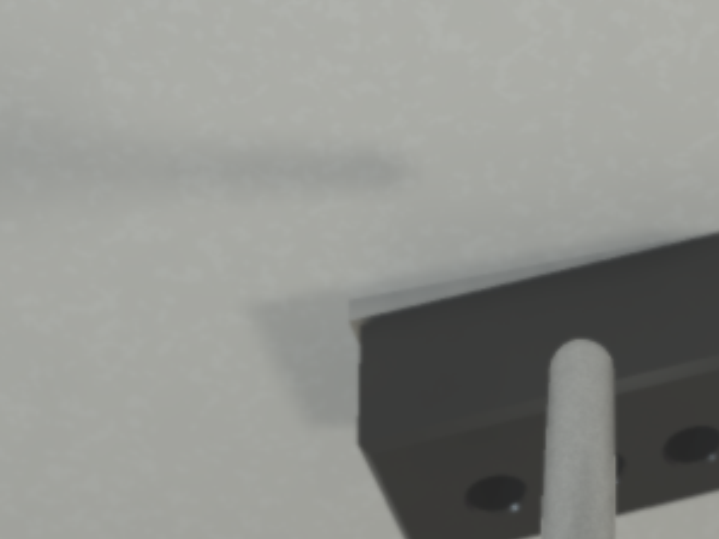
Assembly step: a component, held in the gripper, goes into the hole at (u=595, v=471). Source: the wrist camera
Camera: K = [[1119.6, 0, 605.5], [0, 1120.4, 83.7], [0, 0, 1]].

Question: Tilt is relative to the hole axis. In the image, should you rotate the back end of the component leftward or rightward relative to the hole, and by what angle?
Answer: Rightward, 9°
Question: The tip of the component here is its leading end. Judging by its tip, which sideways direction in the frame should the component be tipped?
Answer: Left
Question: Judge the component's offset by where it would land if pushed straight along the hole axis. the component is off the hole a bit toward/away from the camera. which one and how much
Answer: toward, 36.5 mm
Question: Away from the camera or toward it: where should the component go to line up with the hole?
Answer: Away from it
